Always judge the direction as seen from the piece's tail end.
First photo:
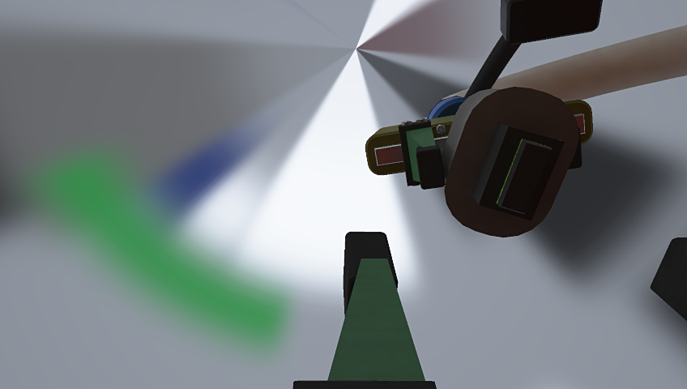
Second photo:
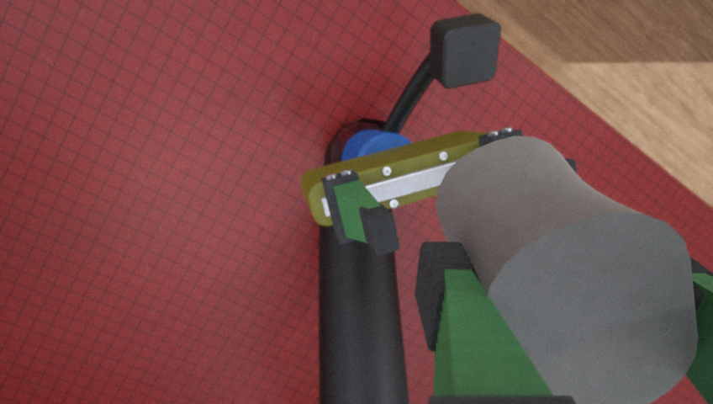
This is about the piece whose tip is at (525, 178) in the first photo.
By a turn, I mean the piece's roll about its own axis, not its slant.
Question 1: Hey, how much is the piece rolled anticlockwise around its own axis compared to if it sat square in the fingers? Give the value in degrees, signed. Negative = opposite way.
+25.8
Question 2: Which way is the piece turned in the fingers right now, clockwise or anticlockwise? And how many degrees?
anticlockwise, 25.8°
